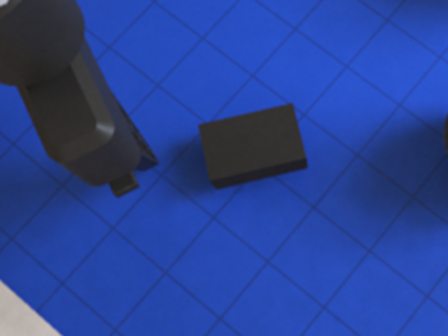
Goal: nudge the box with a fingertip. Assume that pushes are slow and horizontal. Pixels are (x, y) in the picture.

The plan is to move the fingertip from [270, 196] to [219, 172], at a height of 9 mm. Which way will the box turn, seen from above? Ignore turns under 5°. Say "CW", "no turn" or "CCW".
CW
